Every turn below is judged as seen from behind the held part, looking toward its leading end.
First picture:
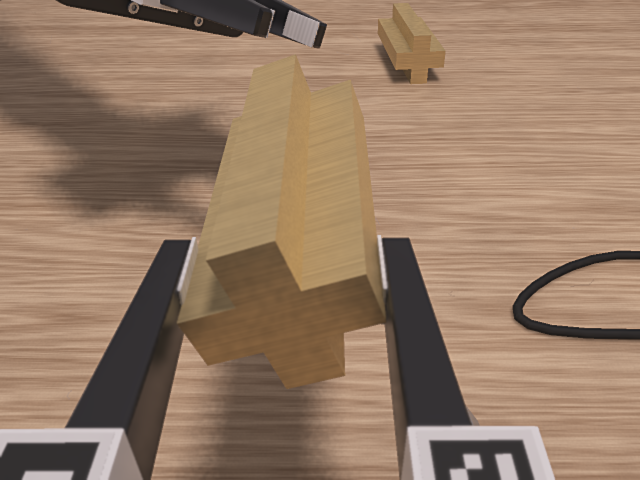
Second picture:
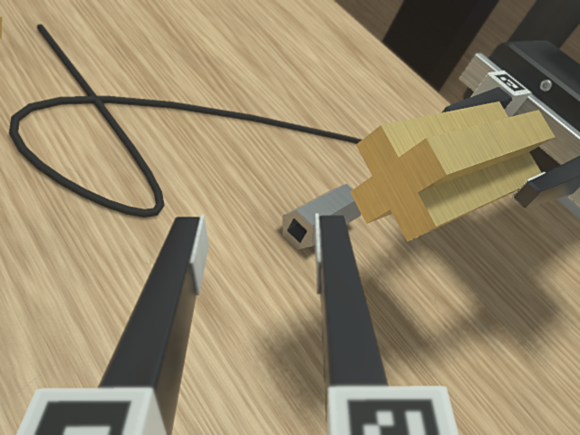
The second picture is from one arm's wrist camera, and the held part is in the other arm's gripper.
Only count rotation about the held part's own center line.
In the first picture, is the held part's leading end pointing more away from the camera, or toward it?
away
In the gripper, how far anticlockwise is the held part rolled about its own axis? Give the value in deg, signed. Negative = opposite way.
+19
